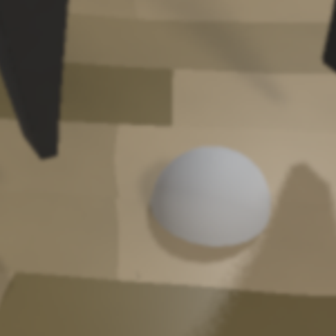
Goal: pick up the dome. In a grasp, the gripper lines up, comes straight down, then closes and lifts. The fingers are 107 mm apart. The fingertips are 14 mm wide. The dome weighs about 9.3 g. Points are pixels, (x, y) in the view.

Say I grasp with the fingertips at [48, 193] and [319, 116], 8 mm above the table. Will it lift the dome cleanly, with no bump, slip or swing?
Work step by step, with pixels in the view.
Way in: clear.
The fingers overlap it by 7 mm from their tips.
They meet a corner or a slope.
That's too steep for friction to hold.
Answer: No.
